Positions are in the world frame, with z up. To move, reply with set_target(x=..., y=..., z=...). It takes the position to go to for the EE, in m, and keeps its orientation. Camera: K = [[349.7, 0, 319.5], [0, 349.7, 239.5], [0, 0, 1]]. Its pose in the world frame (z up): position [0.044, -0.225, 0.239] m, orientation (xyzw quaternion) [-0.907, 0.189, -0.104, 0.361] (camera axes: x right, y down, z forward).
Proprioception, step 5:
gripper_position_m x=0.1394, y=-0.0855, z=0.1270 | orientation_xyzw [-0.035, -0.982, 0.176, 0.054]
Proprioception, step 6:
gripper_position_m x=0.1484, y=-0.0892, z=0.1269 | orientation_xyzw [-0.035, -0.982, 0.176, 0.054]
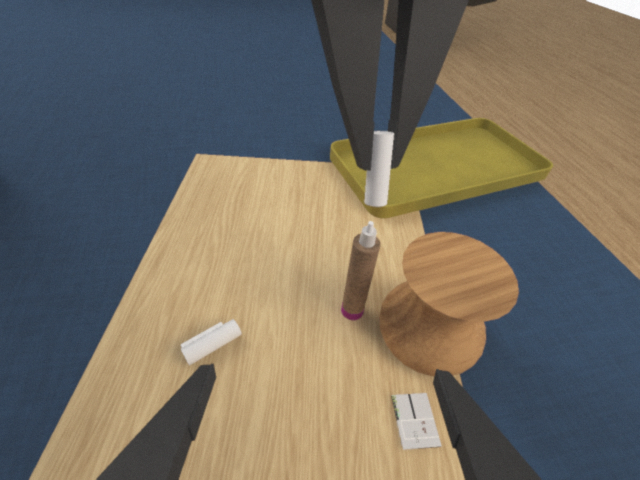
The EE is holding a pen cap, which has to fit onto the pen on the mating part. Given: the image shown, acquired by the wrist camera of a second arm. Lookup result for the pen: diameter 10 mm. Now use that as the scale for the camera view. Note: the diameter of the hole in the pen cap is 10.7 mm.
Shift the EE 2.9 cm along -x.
set_target(x=0.1194, y=-0.0892, z=0.1269)
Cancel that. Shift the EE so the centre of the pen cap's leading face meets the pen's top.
set_target(x=0.1452, y=-0.0929, z=0.1154)
